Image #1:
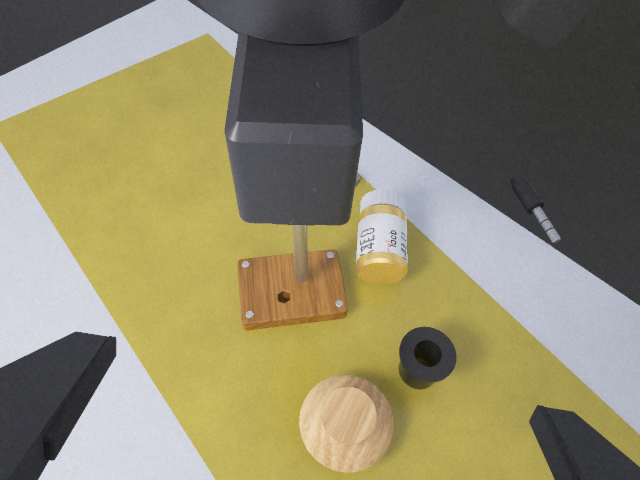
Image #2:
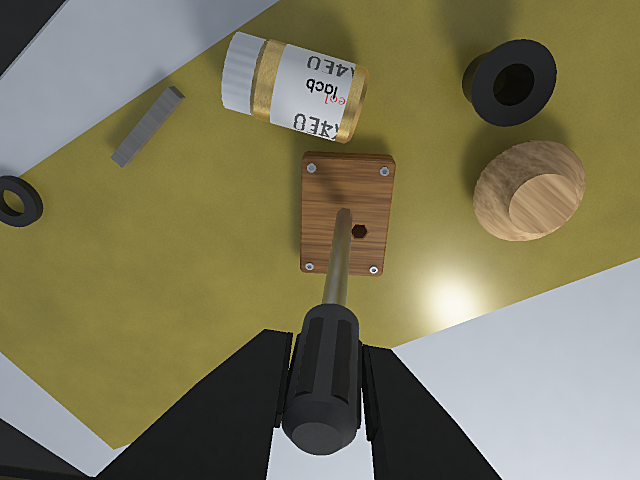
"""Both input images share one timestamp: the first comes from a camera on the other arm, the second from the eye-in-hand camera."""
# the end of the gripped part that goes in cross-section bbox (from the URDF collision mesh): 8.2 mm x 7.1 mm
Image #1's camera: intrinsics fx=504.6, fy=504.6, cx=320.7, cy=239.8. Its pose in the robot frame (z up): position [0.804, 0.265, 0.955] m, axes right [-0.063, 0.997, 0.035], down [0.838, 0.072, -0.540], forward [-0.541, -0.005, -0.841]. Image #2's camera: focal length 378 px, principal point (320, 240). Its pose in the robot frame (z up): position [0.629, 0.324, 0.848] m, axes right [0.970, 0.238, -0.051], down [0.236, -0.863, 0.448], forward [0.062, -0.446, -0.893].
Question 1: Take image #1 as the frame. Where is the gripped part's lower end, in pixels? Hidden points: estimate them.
(301, 277)
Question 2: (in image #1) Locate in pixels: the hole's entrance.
(284, 296)
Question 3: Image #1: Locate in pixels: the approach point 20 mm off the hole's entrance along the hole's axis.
(283, 281)
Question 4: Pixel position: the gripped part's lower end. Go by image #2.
(344, 214)
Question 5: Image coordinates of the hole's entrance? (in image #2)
(359, 231)
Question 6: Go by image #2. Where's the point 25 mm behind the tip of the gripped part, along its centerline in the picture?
(342, 236)
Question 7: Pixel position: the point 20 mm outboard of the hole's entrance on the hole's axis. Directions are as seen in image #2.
(360, 249)
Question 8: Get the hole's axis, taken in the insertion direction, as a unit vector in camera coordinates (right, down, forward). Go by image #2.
[0.05, -0.45, 0.89]
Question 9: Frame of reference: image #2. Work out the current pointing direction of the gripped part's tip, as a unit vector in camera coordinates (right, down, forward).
[0.11, -0.46, 0.88]
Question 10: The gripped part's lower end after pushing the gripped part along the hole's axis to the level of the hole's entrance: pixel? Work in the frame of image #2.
(344, 209)
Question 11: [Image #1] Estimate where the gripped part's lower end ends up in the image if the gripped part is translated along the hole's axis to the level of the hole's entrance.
(301, 282)
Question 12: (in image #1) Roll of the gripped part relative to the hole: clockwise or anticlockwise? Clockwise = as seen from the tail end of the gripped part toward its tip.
clockwise
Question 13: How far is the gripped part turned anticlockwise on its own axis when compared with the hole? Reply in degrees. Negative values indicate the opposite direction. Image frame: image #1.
-9
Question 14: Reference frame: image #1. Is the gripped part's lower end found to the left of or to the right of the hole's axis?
right
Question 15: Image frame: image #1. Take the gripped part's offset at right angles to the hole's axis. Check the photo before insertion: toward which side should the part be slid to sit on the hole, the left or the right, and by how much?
The left, 12 mm
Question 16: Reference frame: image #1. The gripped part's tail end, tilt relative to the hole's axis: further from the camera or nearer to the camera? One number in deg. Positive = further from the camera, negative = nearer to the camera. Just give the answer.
+3
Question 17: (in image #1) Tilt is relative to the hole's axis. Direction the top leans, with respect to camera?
Away from the camera.
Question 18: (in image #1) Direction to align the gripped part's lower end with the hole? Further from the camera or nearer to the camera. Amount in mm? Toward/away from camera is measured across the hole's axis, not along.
nearer, 10 mm
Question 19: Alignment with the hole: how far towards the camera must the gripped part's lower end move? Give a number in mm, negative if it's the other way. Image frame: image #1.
+10
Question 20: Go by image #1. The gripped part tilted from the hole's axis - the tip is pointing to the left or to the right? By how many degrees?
right, 1°
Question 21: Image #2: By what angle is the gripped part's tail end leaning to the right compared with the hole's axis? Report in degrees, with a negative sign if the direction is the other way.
-3
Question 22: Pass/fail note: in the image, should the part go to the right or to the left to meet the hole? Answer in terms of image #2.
To the right
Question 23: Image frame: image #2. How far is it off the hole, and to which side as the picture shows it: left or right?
7 mm to the left
